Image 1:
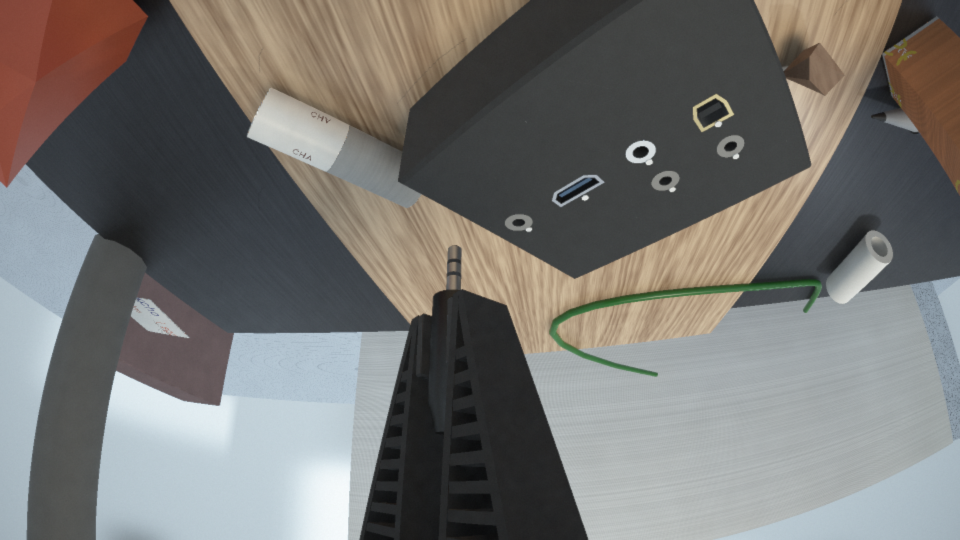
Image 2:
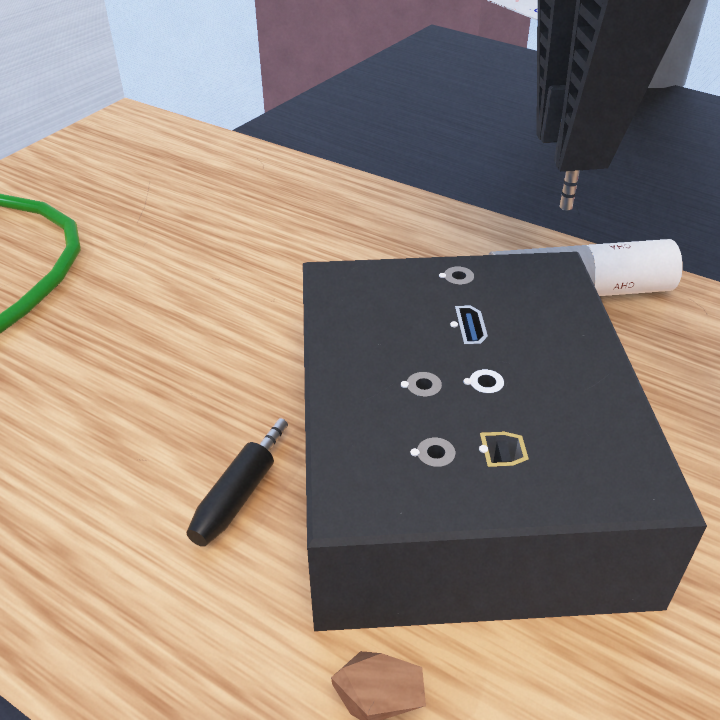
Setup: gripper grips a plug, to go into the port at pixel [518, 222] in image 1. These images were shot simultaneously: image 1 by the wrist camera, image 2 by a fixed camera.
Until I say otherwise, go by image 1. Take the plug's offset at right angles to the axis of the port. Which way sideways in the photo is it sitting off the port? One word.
left

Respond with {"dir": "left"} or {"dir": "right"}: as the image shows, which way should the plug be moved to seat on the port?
{"dir": "right"}

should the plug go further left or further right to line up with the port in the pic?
further right

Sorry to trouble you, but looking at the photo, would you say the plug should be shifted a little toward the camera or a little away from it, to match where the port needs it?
away

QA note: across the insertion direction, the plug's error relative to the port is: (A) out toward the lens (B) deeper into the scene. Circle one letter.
A
